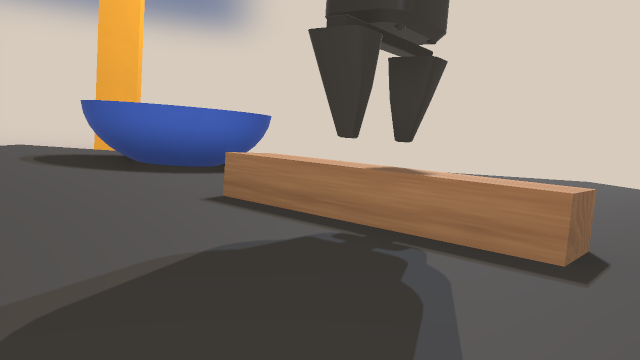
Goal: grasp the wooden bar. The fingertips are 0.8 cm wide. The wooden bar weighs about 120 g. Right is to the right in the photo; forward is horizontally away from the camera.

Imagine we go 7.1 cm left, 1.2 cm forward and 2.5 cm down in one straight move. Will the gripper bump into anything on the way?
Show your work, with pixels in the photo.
Path of the gripper's tip: [377, 140] to [238, 176]
Height above the table: 4.0 cm to 1.6 cm
After 4.3 cm, a finger hits the wooden bar at [330, 161].
Answer: Yes.
